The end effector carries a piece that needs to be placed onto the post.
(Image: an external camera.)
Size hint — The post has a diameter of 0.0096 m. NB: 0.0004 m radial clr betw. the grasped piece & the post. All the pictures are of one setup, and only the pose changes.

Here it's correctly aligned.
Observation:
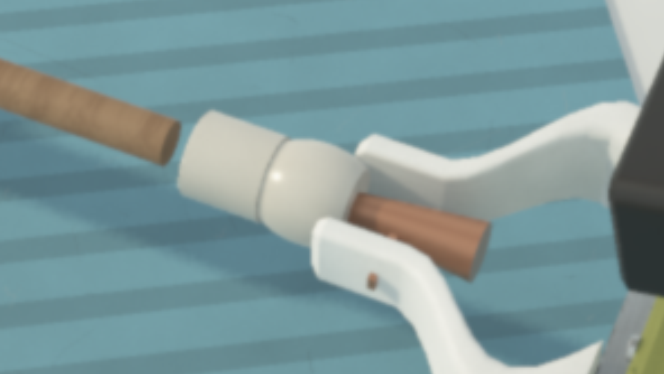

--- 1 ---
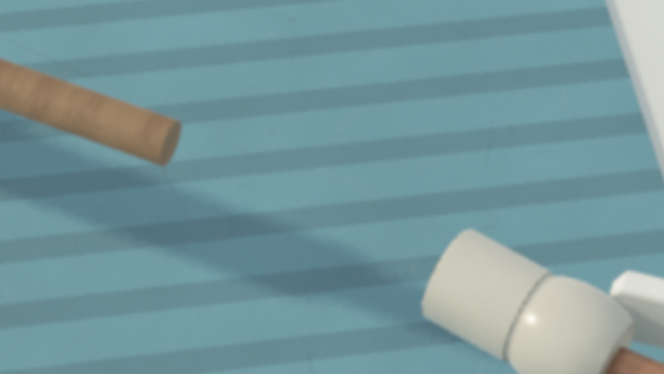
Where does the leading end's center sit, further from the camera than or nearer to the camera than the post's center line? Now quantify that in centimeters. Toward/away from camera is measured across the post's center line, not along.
2.9 cm nearer

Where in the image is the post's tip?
(170, 143)

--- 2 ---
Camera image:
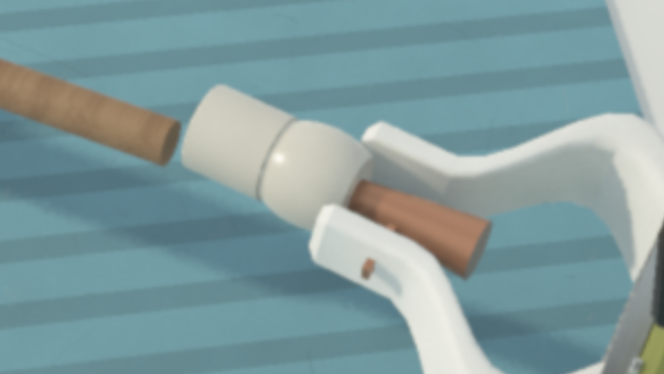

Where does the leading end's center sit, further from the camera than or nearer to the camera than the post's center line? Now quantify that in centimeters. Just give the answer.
0.4 cm nearer

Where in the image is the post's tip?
(170, 143)

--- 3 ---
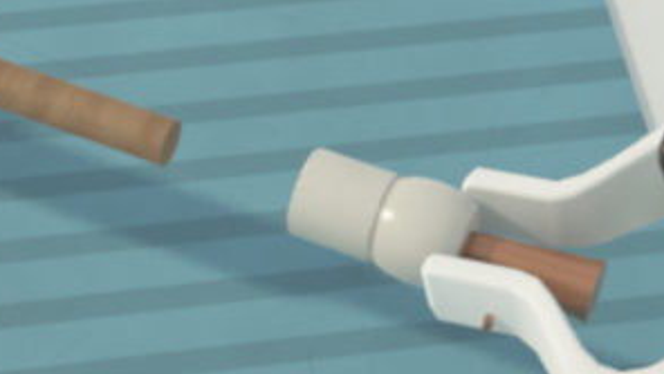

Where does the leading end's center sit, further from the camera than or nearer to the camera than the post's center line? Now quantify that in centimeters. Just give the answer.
0.0 cm

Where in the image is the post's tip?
(170, 143)

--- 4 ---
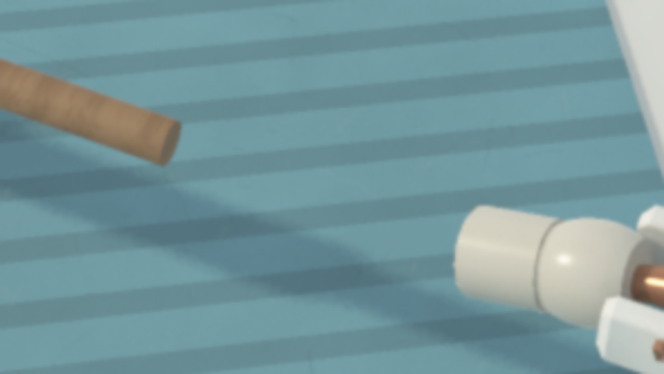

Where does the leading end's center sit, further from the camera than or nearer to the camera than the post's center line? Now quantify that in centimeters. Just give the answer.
0.0 cm

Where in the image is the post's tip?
(170, 143)

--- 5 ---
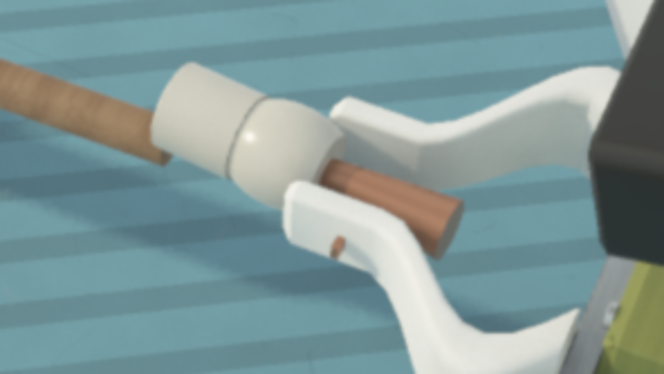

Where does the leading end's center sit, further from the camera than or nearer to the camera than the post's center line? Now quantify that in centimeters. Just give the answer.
1.1 cm nearer

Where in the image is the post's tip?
(170, 143)

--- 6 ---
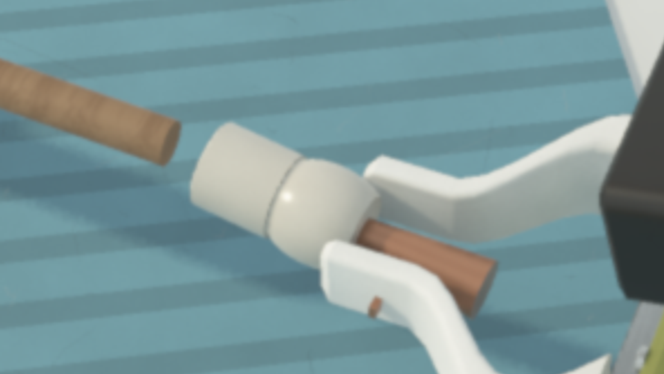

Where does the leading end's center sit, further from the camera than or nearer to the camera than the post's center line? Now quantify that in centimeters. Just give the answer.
0.1 cm further

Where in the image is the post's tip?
(170, 143)

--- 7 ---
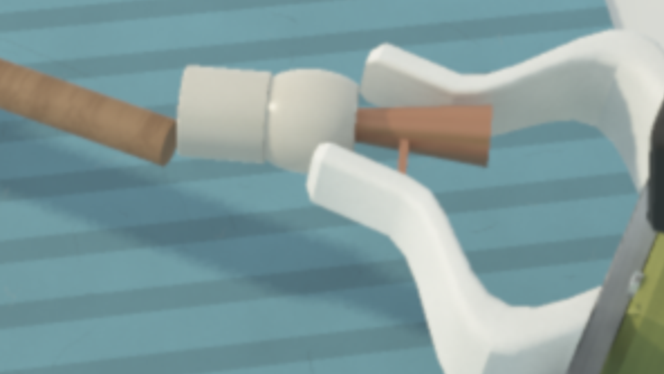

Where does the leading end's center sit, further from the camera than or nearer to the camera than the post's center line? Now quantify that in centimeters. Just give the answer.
0.8 cm nearer

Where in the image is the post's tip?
(170, 143)
